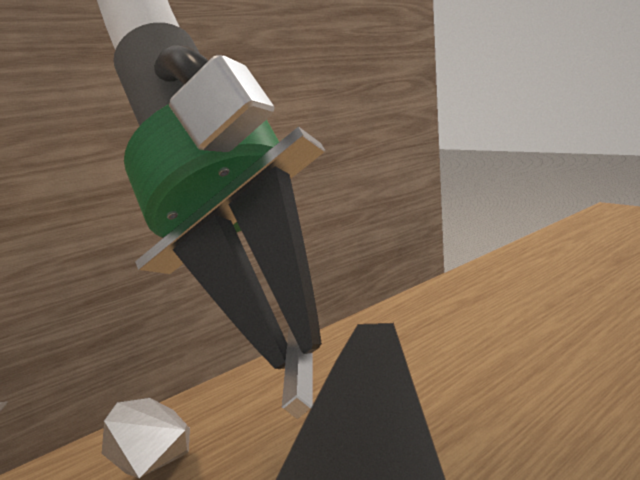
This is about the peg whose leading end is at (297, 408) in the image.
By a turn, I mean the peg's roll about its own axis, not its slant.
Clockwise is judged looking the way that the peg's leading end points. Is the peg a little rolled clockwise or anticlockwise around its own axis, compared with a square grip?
clockwise

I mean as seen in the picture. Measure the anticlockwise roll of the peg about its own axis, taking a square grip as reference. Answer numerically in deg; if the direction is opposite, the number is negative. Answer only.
+6

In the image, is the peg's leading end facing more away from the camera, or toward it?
toward

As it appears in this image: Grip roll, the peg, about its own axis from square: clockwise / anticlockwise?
anticlockwise
